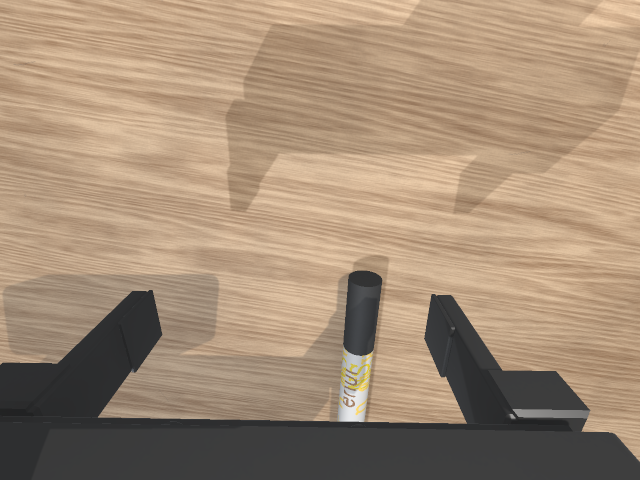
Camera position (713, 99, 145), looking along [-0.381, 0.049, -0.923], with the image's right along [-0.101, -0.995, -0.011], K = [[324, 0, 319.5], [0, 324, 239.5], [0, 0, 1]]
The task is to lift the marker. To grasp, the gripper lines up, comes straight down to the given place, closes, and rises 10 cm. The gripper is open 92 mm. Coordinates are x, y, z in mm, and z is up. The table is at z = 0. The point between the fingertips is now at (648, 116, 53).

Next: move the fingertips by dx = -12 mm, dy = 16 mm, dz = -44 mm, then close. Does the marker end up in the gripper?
No
